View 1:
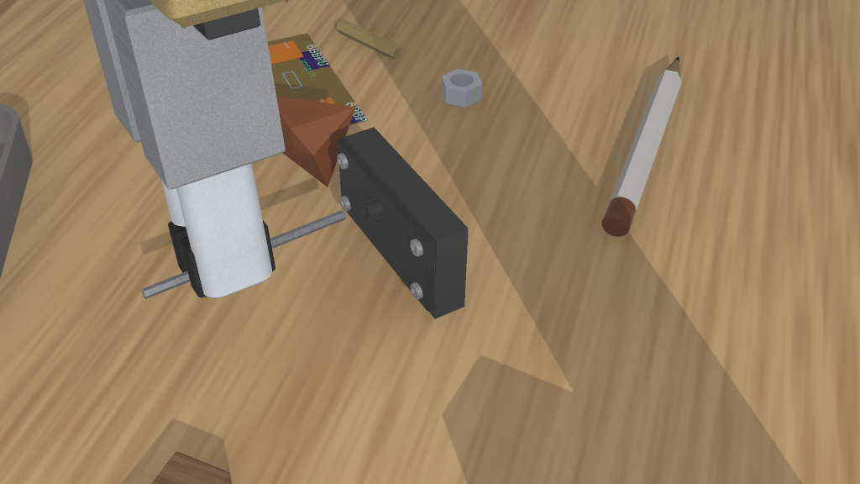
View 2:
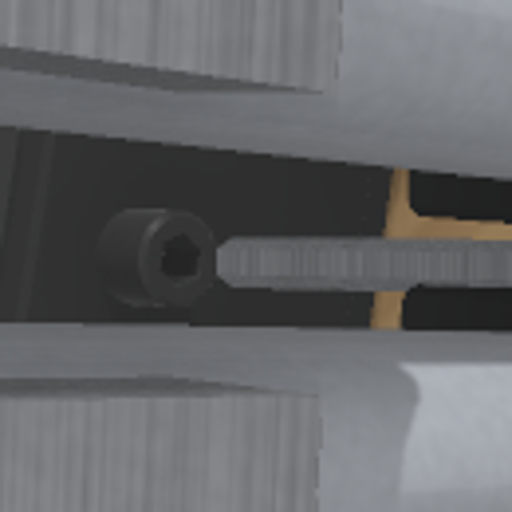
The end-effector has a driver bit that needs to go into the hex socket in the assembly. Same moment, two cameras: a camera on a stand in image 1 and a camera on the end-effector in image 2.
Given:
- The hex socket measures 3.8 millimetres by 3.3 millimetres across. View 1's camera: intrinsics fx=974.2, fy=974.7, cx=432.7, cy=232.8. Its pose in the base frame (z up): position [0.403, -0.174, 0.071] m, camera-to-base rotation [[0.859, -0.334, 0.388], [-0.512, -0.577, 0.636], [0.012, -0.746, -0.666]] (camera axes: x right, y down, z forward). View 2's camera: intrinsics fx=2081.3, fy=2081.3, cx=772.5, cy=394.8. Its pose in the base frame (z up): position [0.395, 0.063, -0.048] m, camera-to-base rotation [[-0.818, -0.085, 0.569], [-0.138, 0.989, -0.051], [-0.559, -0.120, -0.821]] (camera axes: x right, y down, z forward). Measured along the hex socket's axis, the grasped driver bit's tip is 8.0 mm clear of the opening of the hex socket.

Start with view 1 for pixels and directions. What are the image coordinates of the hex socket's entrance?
(365, 212)

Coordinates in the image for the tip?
(344, 214)

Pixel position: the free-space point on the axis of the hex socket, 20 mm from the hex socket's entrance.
(312, 232)

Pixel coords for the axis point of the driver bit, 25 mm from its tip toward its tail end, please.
(276, 241)

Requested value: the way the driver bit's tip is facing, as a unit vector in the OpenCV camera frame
[0.84, -0.36, 0.41]

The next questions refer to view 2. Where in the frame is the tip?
(231, 262)

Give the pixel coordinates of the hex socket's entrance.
(182, 259)

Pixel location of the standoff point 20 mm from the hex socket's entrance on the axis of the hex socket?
(382, 274)

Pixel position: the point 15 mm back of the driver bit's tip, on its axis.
(390, 265)

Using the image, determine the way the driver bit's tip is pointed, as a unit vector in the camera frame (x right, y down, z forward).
[-0.82, -0.05, 0.57]

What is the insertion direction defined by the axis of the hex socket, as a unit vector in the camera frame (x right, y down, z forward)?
[-0.82, -0.08, 0.57]

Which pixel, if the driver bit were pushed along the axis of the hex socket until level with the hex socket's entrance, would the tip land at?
(154, 256)

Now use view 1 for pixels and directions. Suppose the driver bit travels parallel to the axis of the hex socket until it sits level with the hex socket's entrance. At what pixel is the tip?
(365, 206)

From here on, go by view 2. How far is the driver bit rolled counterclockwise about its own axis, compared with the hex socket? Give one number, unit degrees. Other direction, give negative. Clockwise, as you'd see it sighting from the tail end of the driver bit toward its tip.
+8

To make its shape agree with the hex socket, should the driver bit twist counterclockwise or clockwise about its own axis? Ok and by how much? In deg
8° clockwise

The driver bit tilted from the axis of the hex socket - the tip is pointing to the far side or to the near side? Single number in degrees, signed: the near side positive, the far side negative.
0

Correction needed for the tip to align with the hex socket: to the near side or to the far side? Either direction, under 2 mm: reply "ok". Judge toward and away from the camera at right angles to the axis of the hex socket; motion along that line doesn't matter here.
Far side

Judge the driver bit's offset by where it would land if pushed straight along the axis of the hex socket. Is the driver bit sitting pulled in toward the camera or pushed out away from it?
Pulled in toward the camera, 2.4 mm.

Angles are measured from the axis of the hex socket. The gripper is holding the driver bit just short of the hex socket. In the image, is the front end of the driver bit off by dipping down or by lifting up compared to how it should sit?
down

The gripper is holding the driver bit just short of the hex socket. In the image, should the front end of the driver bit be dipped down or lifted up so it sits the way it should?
up

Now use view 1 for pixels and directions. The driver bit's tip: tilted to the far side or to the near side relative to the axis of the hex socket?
Far side
